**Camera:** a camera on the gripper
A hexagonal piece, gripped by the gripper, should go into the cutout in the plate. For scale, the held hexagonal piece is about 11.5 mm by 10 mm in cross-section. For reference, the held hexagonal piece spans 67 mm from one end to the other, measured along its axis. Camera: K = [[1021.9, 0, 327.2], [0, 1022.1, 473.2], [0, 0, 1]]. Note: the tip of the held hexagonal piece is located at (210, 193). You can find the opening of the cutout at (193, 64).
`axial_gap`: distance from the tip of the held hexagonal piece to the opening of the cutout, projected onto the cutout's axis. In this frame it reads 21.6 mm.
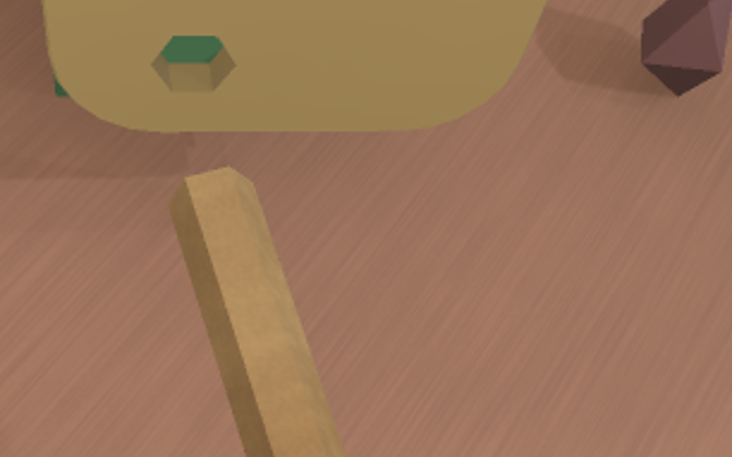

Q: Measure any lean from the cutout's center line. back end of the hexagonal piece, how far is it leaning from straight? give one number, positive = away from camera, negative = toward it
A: +5°
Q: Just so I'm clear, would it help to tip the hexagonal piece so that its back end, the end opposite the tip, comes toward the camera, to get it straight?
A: Yes
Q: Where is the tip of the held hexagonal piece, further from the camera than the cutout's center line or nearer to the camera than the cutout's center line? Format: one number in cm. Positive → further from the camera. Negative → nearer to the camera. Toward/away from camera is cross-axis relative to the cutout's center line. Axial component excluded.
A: 0.0
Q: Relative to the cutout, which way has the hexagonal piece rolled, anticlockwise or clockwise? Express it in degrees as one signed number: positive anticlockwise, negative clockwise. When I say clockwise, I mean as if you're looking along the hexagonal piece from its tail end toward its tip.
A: 9
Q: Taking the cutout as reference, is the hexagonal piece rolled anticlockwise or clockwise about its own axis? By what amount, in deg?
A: Anticlockwise, 9°
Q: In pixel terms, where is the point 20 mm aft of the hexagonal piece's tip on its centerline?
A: (254, 328)
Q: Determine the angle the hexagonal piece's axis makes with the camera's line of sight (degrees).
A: 59°
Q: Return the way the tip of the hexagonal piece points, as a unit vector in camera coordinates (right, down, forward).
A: [-0.31, -0.92, 0.26]
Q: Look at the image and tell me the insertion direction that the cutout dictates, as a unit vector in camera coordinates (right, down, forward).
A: [-0.15, -0.92, 0.36]
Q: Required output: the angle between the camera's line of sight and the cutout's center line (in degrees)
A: 46°
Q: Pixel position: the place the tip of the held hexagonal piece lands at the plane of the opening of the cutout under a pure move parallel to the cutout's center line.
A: (193, 65)
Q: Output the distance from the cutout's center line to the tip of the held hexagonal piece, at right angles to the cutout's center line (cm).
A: 0.0 cm
